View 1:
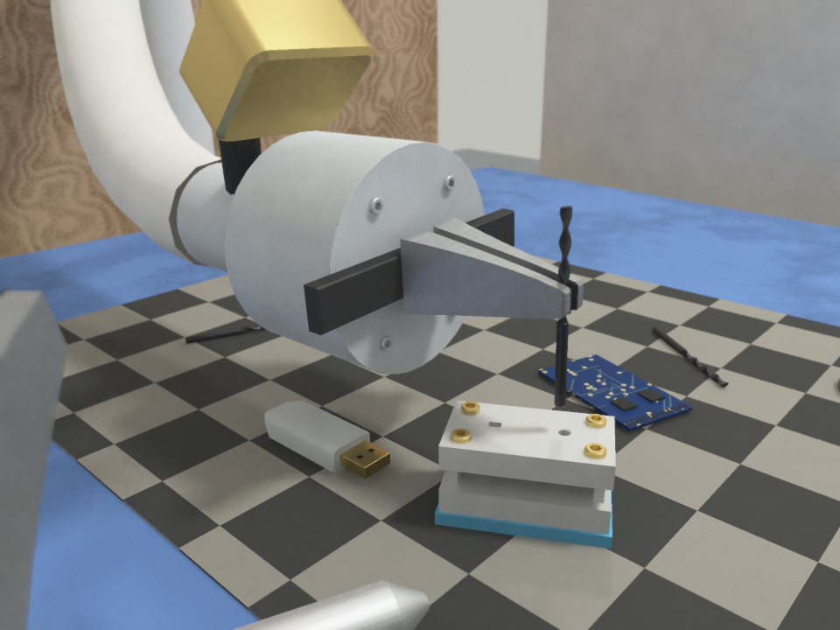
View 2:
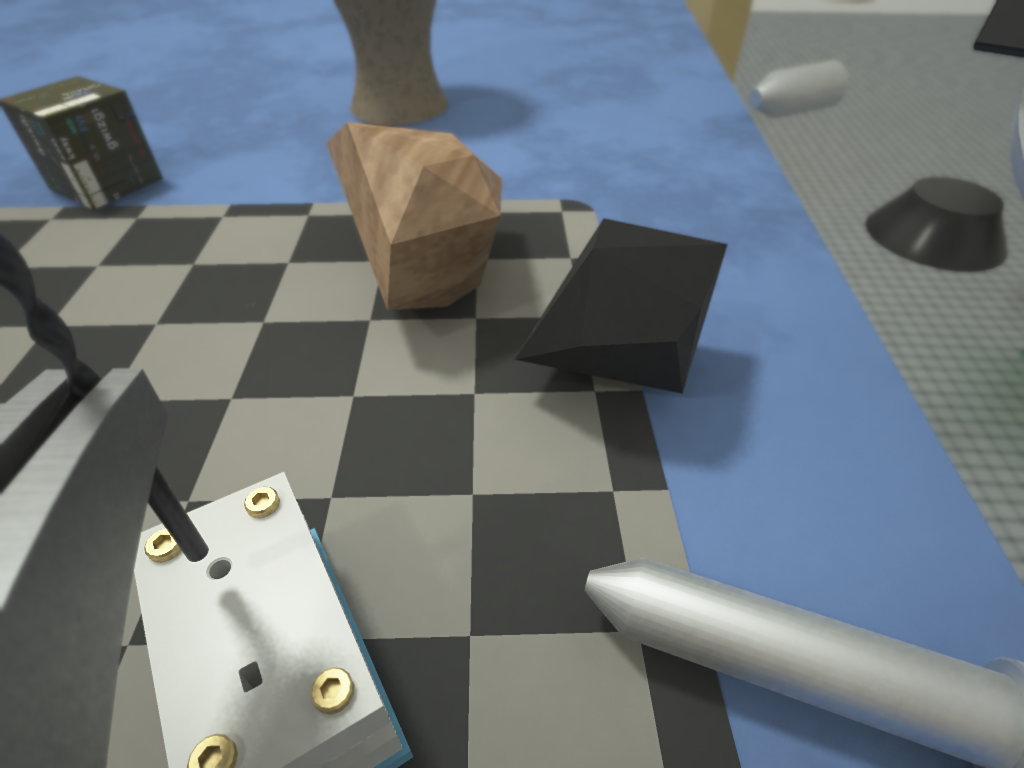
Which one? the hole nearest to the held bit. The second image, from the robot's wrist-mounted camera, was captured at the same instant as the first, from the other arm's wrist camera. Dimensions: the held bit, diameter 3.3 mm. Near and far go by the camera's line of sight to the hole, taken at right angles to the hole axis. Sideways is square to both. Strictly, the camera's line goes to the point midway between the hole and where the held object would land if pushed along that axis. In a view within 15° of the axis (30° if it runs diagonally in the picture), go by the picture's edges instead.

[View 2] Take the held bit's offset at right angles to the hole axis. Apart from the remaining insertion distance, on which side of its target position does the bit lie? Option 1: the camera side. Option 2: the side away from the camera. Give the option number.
1

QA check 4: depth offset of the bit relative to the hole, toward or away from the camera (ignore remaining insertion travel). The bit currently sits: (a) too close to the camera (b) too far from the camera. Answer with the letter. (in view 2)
a
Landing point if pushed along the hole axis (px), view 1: [558, 430]
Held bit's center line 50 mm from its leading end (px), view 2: [28, 301]
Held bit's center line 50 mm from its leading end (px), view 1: [565, 241]
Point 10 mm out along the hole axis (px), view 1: [566, 402]

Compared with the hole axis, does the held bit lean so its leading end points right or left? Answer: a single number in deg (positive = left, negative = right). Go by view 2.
1

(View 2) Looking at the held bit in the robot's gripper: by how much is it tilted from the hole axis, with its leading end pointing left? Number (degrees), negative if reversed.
1
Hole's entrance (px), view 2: [219, 568]
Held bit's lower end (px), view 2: [198, 553]
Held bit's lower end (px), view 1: [560, 405]
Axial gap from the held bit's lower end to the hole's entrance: 8 mm
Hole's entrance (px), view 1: [564, 432]

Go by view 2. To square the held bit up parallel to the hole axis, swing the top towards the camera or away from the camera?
Away

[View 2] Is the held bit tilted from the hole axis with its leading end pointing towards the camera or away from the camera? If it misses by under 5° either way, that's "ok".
ok
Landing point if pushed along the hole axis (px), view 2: [216, 578]
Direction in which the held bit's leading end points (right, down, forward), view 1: [0.05, 0.92, 0.39]

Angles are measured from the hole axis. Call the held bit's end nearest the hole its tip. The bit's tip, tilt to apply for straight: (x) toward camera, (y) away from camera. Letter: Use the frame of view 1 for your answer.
x

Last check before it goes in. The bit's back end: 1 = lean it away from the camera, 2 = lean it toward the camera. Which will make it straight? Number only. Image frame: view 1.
1
